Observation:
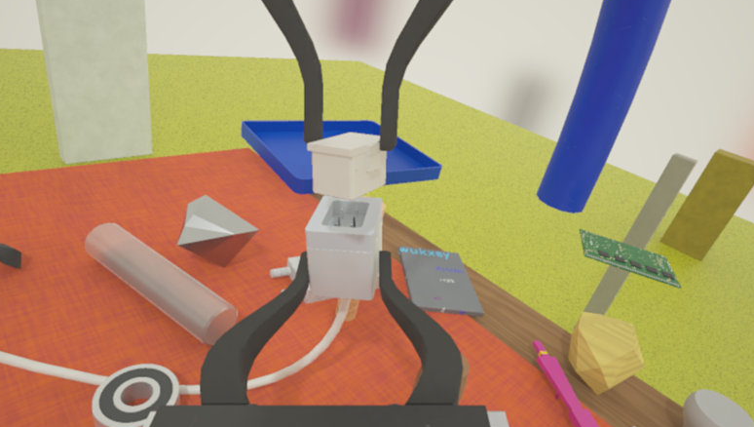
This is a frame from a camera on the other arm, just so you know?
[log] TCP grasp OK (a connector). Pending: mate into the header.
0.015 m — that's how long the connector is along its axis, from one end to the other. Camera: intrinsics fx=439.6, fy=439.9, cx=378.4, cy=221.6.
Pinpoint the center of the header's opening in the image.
[346, 213]

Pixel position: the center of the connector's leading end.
[350, 188]

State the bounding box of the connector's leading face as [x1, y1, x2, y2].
[311, 177, 387, 201]

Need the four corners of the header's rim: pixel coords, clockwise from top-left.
[332, 200], [369, 202], [361, 228], [320, 225]

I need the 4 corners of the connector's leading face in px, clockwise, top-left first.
[311, 192], [349, 177], [387, 183], [351, 201]

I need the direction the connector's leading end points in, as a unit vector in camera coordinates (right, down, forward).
[-0.02, 0.93, 0.36]

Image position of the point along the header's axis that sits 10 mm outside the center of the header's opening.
[345, 189]

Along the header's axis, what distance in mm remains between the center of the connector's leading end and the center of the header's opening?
21 mm

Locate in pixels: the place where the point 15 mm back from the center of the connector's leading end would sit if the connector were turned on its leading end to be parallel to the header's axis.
[349, 141]

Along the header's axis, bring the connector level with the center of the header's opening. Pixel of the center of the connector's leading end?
[352, 245]

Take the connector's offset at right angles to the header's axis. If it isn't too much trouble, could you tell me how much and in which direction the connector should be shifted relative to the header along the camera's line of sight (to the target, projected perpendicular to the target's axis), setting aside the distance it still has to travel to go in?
24 mm away from the camera

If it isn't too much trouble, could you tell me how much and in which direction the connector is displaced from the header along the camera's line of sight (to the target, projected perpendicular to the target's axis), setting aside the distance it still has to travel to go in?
24 mm toward the camera

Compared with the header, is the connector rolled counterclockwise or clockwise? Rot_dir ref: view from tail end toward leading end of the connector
clockwise

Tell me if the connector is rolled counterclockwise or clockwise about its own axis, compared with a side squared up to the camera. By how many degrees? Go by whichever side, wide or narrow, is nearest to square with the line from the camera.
clockwise, 33.3°

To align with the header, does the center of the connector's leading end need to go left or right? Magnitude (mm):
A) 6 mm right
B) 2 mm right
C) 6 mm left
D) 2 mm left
D

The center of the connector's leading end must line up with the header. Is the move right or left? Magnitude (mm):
left, 2 mm

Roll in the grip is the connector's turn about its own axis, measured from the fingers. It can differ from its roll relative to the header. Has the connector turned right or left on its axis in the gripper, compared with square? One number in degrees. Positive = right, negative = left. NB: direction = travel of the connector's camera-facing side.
-23.0

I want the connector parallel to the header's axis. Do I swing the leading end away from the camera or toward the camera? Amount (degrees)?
away, 6.8°

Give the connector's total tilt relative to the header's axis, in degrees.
6.8°
